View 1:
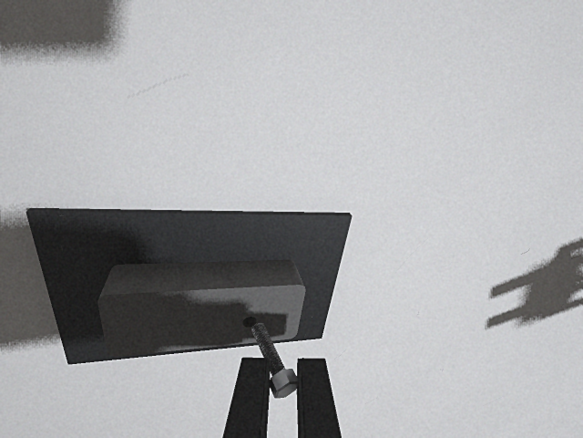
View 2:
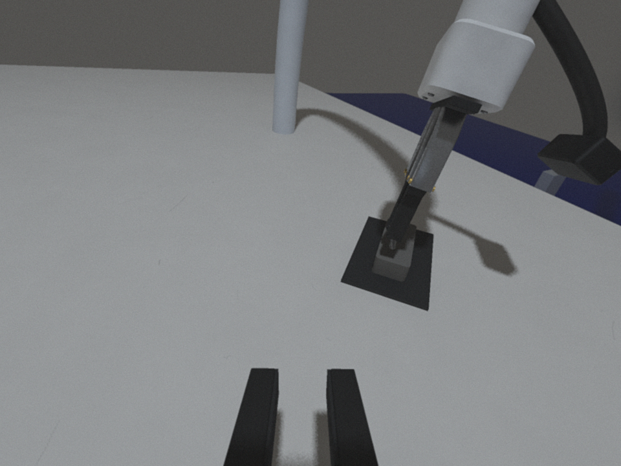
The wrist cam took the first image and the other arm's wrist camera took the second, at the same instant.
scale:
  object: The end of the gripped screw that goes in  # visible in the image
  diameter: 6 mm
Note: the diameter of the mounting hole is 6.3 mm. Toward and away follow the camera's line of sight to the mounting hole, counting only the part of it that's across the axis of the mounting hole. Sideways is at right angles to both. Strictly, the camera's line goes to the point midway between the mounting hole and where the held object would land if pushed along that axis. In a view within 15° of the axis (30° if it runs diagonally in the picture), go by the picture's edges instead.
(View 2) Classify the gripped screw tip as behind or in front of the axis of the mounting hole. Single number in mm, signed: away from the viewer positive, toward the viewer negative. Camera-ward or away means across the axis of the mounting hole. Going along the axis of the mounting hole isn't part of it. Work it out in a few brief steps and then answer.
View 2: tip at (392, 247), mounting hole at (392, 248)
View 1: tip at (257, 327), mounting hole at (249, 322)
Let g be the gap along the axis, d the offset away from view 2's camera, and s the offset to the right in view 2
s ≈ -0.4 mm
In view 2 it looks 0.5 mm out along the axis: 0.83 g + 0.56 d = 0.5
In view 1 it looks 3.0 mm across the axis (right is positive): -0.97 d + 0.22 s = 3.0
Solving: g = 2.8 mm, d = -3.2 mm
Answer: -3.2
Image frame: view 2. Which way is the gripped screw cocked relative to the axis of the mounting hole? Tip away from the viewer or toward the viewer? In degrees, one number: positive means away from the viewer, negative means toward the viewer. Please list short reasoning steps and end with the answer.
If it were straight, the gripped screw would be seen about 56° from end-on
It's seen about 41° from end-on
Its back end leans 56 - 41 = 15° toward the viewer, so its tip points away from the viewer
Answer: 15
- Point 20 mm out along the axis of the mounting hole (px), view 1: (256, 360)
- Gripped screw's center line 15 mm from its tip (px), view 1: (271, 356)
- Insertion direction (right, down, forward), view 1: [-0.24, -0.47, 0.85]
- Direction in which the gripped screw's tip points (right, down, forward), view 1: [-0.45, -0.56, 0.69]
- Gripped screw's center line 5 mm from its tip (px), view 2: (392, 244)
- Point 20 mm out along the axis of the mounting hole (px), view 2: (397, 231)
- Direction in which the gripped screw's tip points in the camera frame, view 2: [0.11, 0.69, 0.72]
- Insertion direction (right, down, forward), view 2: [-0.10, 0.81, 0.57]
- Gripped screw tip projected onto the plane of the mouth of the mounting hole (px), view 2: (391, 249)
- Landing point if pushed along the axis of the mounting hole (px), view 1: (256, 322)
